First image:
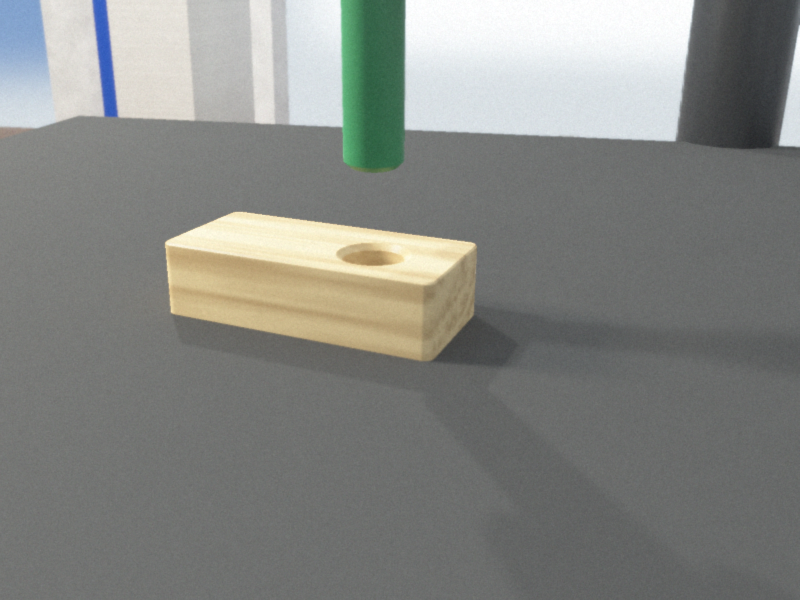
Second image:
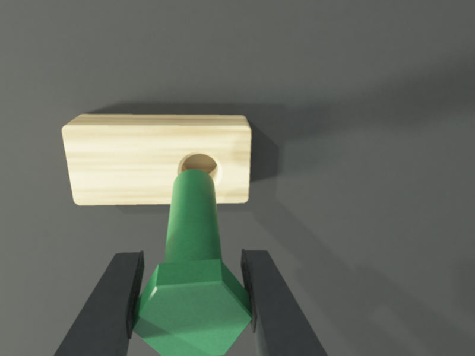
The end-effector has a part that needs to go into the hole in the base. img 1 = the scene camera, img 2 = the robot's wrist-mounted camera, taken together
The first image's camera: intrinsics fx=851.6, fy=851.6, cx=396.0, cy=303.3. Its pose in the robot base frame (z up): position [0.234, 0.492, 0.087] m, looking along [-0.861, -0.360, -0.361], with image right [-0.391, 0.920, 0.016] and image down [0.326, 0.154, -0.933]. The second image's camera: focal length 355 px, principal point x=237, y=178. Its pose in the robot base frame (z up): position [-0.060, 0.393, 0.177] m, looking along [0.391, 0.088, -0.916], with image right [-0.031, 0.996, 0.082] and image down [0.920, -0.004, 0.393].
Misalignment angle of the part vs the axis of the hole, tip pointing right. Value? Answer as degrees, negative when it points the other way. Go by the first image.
1
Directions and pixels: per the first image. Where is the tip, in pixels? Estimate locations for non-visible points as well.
x=373, y=165
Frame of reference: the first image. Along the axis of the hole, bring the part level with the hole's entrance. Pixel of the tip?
x=373, y=248
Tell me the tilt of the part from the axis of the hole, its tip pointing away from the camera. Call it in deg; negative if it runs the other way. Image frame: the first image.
5
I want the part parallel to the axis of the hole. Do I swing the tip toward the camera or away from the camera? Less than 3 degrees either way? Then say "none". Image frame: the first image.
toward
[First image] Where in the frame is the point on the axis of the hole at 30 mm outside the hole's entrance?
x=374, y=155
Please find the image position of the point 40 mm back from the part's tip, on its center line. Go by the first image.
x=373, y=25
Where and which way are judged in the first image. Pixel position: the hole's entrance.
x=373, y=253
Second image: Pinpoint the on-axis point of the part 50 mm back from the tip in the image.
x=193, y=262
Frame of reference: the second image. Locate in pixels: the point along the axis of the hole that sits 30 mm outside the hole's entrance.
x=198, y=198
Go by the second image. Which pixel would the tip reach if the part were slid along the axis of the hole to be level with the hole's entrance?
x=195, y=164
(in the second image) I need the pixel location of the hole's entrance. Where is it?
x=199, y=172
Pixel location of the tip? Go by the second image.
x=193, y=185
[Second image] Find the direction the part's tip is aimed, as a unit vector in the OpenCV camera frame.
[-0.10, -0.46, 0.88]
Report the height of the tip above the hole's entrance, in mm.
26 mm
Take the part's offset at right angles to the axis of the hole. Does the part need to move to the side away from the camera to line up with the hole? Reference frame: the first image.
No
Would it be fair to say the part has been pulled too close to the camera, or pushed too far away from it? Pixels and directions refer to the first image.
pushed
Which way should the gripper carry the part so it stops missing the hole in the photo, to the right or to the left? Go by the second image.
It should carry it to the right.
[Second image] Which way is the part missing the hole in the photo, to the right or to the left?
It's missing it to the left.
